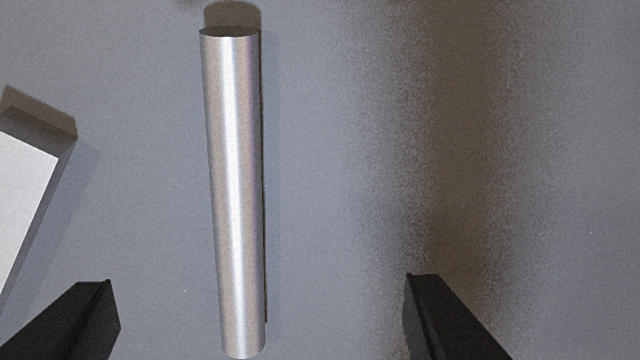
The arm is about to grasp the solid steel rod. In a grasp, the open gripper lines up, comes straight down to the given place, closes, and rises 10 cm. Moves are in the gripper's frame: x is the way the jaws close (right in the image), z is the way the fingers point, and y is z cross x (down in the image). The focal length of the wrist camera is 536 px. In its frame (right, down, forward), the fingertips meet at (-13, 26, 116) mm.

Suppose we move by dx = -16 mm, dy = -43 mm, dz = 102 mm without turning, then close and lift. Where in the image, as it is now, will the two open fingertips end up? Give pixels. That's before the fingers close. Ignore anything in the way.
(139, 14) and (317, 12)

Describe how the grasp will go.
It slips out as the fingers close.

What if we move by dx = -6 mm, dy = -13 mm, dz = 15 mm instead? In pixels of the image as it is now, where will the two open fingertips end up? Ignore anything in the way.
(99, 217) and (369, 212)
